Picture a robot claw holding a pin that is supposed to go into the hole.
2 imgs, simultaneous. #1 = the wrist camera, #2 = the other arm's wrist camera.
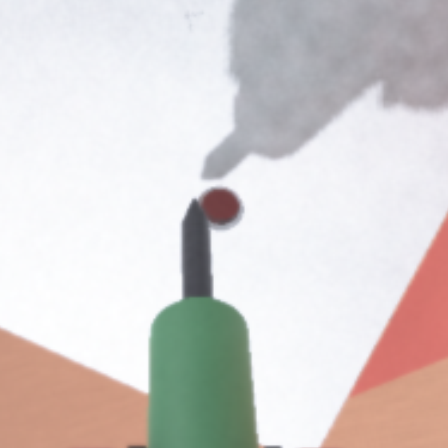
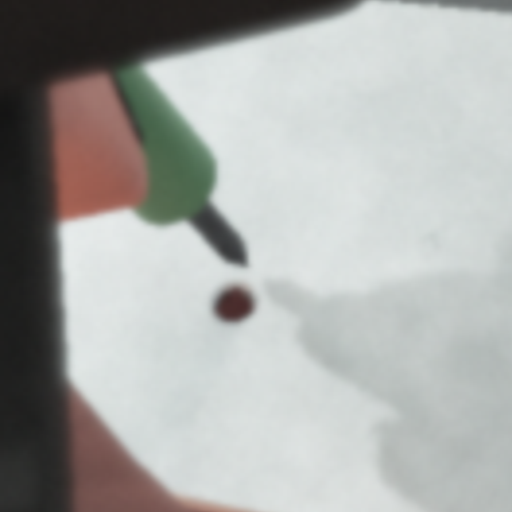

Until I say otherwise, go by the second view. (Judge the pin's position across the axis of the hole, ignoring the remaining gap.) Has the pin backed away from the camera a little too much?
Yes

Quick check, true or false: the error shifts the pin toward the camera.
False

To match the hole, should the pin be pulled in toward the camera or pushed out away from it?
Pulled in

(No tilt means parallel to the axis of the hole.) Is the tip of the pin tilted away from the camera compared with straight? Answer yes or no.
yes

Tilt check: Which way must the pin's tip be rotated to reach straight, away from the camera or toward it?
The tip must be rotated 8° toward the camera.

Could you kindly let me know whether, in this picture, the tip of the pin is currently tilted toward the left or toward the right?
The tip is tilted toward the right.

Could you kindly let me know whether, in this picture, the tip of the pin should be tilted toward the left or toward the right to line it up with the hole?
The tip should be tilted toward the left.

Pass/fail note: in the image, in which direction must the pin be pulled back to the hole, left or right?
Left

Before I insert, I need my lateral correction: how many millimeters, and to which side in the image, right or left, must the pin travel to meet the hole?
2 mm, left

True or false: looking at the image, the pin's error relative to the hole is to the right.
True
